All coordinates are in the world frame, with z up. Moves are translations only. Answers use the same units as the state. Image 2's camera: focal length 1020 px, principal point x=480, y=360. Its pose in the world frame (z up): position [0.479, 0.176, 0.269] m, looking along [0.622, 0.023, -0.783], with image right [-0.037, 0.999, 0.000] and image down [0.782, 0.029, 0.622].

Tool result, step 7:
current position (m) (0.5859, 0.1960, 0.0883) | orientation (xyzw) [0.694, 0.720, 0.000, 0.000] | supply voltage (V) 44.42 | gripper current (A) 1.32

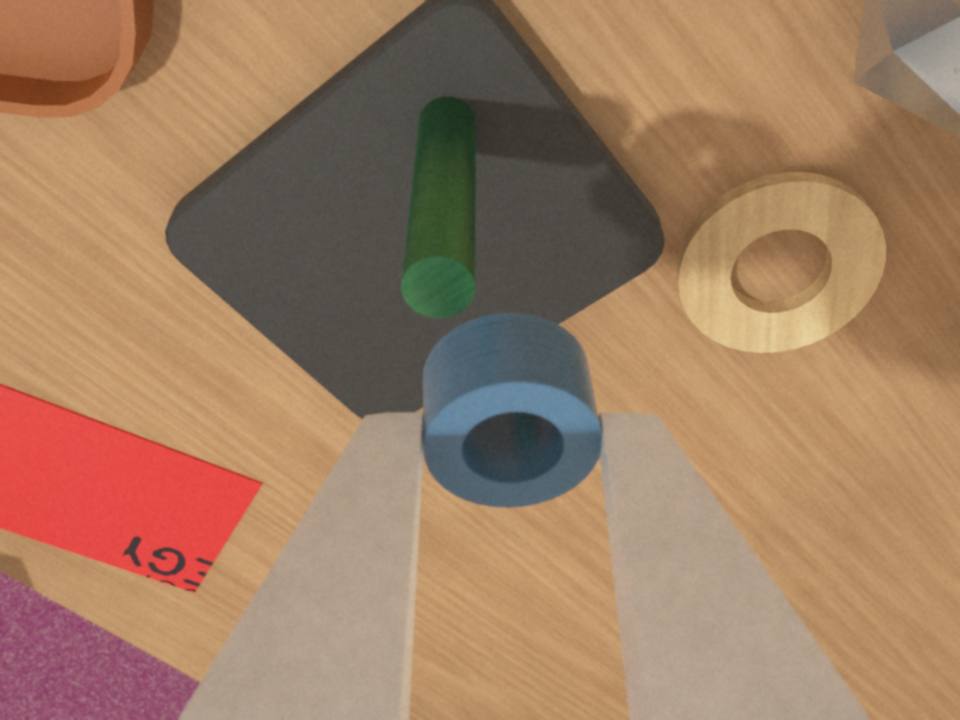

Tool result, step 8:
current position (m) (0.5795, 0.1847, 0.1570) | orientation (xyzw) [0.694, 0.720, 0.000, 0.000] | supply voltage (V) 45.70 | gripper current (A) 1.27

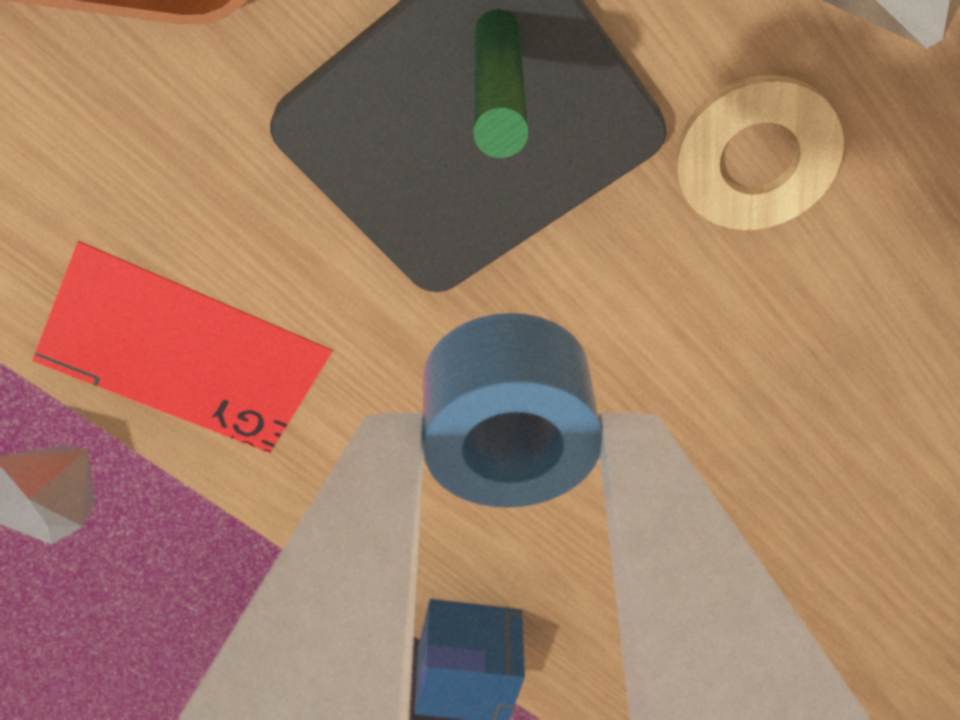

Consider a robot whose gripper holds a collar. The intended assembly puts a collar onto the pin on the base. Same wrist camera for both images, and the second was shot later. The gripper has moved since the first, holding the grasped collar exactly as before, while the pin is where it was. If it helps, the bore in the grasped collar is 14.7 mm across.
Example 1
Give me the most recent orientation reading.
[0.694, 0.720, 0.000, 0.000]
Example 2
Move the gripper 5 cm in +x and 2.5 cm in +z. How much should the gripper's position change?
(0.0500, 0.0000, 0.0250)
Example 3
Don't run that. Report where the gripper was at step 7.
(0.5859, 0.1960, 0.0883)
